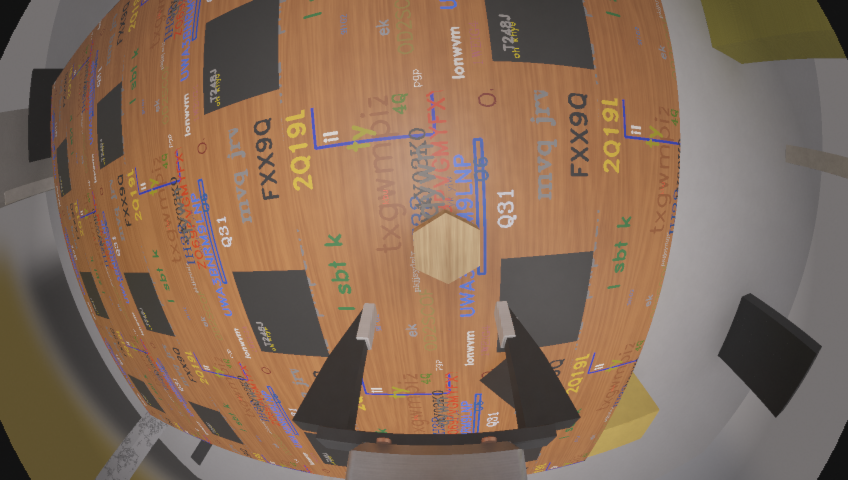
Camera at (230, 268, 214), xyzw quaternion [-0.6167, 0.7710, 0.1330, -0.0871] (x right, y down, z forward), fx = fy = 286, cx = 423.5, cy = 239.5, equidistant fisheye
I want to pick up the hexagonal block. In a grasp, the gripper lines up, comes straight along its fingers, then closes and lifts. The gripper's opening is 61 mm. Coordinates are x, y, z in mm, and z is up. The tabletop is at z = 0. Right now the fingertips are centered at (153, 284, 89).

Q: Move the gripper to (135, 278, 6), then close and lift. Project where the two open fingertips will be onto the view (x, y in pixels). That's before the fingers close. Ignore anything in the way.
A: (409, 272) and (485, 270)

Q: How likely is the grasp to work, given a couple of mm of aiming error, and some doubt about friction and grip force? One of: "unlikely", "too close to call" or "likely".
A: unlikely
